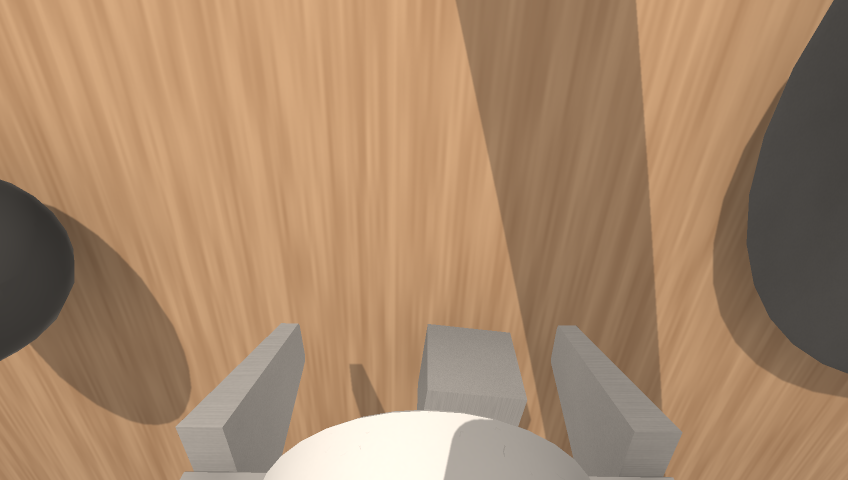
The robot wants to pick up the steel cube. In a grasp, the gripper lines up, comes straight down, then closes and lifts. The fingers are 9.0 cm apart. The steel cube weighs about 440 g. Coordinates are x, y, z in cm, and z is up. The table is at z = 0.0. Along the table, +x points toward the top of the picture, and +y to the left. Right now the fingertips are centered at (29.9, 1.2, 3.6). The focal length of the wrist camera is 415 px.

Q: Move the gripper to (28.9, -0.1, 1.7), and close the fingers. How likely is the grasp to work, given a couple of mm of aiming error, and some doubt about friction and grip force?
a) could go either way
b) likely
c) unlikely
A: a
